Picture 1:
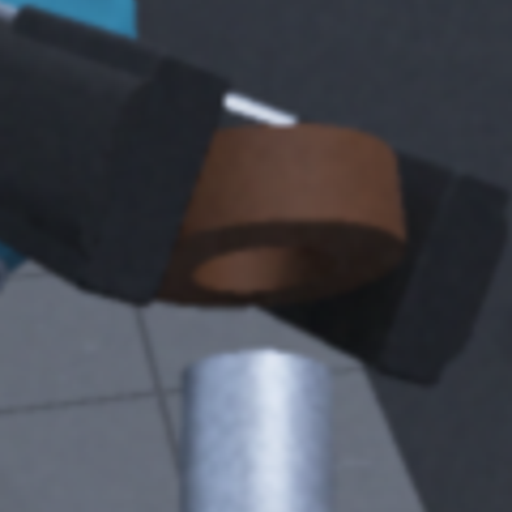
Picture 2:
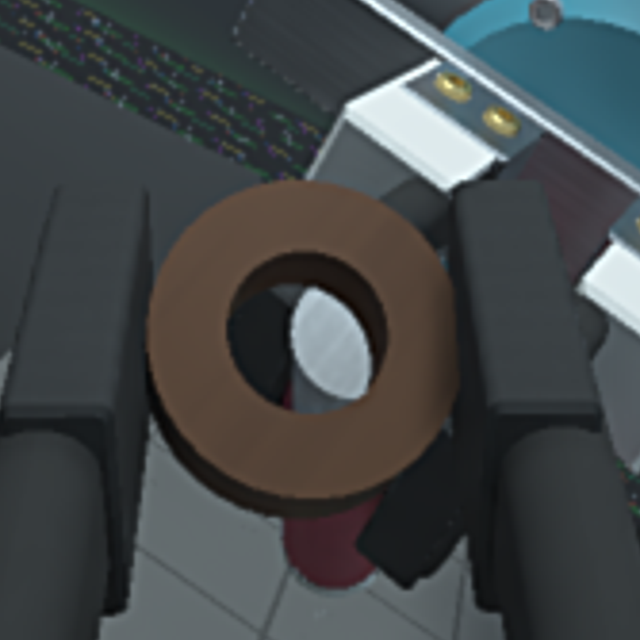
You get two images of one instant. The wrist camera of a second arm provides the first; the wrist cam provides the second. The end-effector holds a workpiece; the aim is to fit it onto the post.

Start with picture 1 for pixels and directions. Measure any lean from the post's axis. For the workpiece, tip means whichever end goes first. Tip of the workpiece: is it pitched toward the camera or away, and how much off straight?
Away, 5°
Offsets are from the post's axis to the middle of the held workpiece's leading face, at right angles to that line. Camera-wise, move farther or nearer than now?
Nearer
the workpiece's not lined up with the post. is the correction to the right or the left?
to the left
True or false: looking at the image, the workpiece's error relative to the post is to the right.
True
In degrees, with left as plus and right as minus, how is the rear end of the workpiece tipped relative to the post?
+6°
